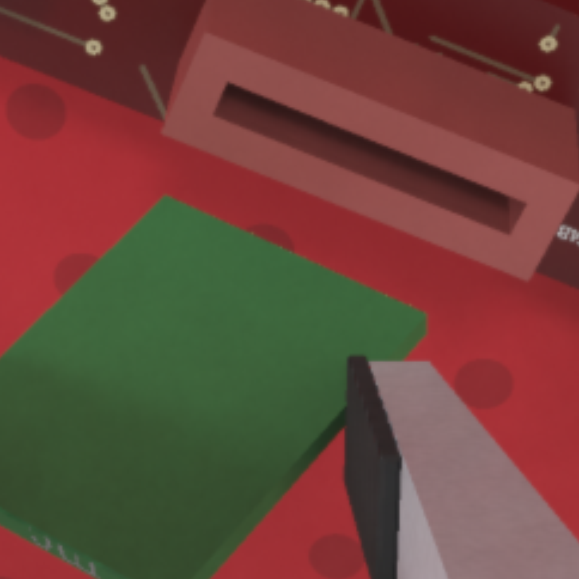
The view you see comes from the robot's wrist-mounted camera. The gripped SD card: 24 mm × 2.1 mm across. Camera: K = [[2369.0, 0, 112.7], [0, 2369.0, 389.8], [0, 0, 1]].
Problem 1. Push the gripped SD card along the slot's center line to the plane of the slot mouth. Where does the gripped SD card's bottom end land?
[299, 222]
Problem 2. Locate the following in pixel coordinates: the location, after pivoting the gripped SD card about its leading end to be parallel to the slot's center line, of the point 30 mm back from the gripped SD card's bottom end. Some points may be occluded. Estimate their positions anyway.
[265, 477]
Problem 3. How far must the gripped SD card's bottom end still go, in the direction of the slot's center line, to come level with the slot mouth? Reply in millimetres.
6.3 mm
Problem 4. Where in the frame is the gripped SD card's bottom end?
[294, 260]
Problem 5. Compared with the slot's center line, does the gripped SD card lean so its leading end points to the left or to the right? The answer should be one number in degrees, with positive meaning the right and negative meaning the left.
30
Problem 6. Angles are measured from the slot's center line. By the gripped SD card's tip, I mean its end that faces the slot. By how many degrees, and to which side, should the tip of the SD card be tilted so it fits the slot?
30° to the left
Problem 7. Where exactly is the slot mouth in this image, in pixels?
[370, 159]
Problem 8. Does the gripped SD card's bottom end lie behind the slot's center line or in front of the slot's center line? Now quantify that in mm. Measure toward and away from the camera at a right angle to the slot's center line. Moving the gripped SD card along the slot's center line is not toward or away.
Behind, 6.0 mm
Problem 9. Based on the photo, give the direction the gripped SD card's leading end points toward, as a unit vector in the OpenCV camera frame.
[0.61, -0.62, 0.49]
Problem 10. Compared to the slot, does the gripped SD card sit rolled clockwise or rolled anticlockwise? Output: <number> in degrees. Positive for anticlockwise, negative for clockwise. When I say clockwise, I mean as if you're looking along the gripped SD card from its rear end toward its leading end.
19
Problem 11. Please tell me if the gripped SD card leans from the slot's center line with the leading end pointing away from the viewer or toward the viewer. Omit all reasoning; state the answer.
Toward
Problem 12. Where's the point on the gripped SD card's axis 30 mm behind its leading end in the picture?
[49, 517]
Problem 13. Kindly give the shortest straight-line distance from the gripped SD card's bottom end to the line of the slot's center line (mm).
7.8 mm
